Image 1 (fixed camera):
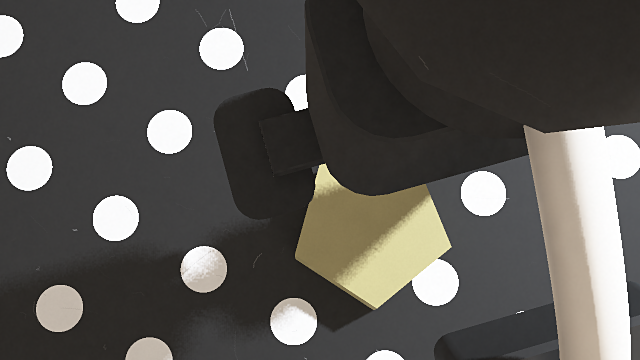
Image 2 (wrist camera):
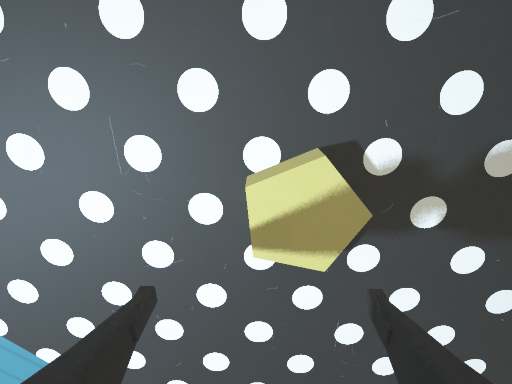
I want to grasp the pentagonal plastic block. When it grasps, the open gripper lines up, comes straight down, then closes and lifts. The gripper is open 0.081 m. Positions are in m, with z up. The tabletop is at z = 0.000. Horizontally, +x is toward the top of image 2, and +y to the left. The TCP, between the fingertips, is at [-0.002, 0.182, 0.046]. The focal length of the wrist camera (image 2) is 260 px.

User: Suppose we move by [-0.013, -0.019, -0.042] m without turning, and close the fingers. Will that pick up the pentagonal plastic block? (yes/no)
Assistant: no

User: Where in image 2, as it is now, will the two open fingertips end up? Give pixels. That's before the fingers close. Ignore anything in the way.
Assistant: [222, 258] and [368, 259]

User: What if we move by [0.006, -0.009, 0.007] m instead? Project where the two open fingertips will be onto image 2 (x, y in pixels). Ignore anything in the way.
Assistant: [171, 296] and [400, 299]

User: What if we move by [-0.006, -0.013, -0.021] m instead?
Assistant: [203, 271] and [374, 273]

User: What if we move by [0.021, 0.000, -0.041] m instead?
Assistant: [181, 203] and [341, 204]

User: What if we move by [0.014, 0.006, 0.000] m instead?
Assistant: [134, 263] and [352, 266]

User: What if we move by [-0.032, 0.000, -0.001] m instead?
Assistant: [167, 348] and [352, 351]

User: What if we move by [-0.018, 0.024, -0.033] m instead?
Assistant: [140, 274] and [291, 276]

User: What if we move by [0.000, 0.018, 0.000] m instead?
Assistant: [111, 293] and [318, 295]

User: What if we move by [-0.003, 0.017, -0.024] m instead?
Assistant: [141, 261] and [310, 263]
